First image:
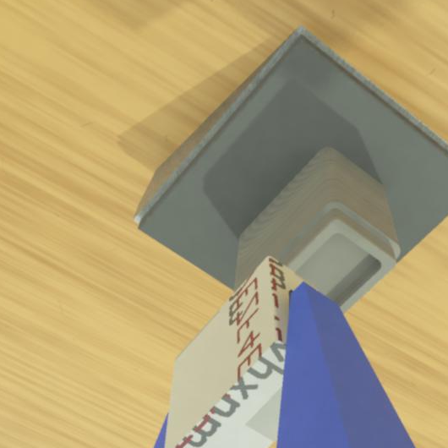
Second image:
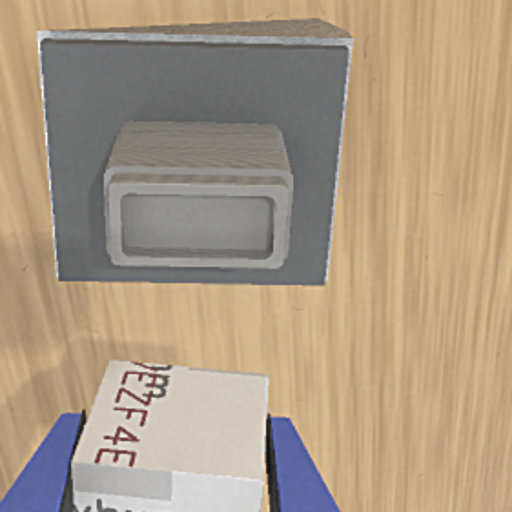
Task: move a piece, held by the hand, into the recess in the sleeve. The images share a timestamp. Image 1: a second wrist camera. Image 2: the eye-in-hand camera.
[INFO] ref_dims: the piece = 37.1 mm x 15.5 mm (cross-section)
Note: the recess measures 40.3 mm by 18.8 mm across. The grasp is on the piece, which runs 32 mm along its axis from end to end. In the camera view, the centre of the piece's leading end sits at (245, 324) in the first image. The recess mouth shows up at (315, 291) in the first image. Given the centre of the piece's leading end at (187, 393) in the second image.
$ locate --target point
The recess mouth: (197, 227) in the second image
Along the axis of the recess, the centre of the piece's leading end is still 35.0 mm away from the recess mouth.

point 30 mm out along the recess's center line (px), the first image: (320, 364)
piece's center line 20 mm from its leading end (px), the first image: (247, 380)
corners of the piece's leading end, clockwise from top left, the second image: (108, 359), (268, 373), (264, 426), (110, 411)
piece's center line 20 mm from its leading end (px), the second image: (174, 456)
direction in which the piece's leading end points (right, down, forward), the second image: [0.10, -0.42, 0.90]
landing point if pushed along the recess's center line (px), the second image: (191, 308)
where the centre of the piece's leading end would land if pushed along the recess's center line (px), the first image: (251, 242)
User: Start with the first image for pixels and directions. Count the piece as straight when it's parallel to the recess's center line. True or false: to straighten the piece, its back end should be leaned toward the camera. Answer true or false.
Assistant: false
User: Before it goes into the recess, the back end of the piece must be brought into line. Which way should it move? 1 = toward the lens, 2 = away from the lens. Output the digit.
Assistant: 2
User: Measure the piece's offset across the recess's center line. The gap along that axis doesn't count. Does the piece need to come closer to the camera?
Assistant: No.
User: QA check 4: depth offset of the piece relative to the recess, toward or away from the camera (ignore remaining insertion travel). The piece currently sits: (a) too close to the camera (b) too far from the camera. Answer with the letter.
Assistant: a
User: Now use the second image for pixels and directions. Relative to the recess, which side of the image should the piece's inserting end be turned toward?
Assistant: Left
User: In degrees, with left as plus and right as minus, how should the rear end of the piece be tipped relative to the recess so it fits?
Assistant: -6.1°
